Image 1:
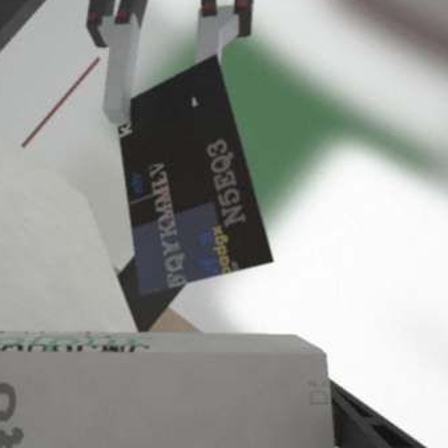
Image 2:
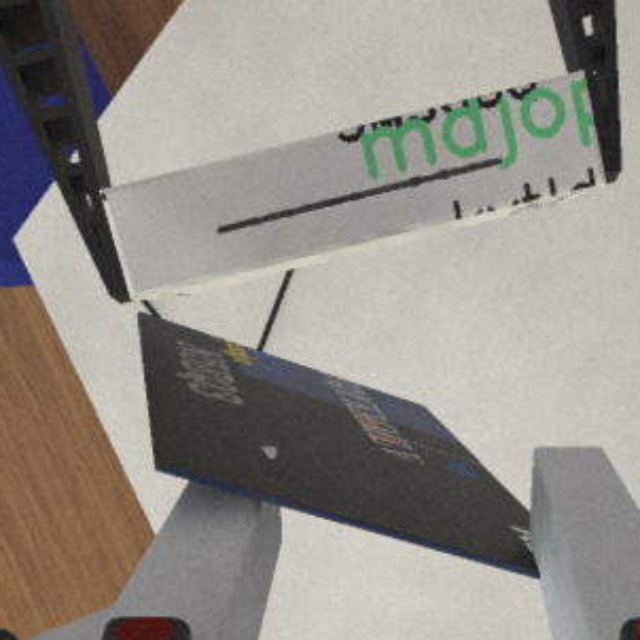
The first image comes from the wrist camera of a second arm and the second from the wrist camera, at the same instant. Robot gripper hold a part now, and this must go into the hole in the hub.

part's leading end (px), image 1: [201, 280]
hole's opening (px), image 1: [145, 337]
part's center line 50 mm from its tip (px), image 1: [176, 154]
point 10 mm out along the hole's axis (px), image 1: [145, 300]
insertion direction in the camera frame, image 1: [-0.01, 0.98, -0.22]
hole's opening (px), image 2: [359, 195]
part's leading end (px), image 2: [286, 362]
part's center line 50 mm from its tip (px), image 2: [338, 442]
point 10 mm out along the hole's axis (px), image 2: [359, 190]
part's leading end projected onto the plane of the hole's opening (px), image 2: [291, 357]
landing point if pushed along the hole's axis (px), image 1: [202, 322]
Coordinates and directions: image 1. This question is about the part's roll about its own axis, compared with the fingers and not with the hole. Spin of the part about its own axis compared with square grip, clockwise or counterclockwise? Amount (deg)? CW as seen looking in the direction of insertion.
clockwise, 22°
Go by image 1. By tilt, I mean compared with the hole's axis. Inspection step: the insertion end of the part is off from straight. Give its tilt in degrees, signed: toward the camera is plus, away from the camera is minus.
11°
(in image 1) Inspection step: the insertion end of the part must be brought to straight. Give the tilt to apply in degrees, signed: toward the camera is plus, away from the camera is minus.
-11°
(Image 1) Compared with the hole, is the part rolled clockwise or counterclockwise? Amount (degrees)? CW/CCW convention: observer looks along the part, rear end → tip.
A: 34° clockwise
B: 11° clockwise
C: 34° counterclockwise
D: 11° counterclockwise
A
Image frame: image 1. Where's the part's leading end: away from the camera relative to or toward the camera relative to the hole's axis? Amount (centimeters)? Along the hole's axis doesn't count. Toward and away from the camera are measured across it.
away, 2.73 cm
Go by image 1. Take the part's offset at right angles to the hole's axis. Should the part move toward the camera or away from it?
toward
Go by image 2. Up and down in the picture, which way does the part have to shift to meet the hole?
Up
